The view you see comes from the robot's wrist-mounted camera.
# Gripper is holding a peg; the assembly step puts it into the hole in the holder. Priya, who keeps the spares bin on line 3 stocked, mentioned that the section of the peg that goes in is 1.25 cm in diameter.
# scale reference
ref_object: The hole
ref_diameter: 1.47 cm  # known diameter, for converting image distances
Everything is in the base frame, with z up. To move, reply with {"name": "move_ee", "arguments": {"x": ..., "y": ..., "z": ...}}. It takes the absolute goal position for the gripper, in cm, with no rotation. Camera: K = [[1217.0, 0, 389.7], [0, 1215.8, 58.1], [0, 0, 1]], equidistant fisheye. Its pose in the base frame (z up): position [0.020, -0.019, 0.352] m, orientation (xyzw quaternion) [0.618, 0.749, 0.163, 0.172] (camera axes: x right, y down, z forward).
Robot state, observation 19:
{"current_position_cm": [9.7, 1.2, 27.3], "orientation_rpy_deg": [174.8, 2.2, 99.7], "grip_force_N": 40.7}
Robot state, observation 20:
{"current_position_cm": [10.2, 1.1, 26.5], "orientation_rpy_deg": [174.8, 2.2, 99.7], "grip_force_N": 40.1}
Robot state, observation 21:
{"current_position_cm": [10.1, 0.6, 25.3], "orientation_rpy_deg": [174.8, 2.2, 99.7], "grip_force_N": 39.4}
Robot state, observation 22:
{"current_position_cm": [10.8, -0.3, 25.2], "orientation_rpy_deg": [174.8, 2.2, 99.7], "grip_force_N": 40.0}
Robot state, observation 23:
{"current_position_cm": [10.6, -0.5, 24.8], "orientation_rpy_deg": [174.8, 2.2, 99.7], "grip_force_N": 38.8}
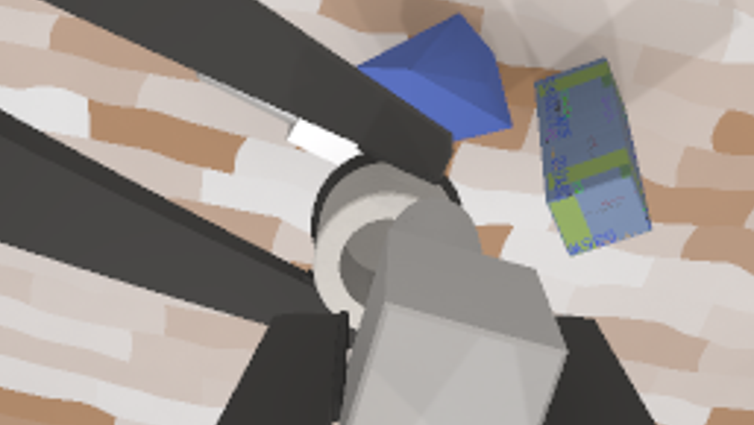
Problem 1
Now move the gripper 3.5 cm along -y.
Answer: {"name": "move_ee", "arguments": {"x": 10.6, "y": -4.0, "z": 24.8}}

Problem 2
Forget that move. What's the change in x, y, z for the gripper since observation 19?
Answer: [0.9, -1.7, -2.5]
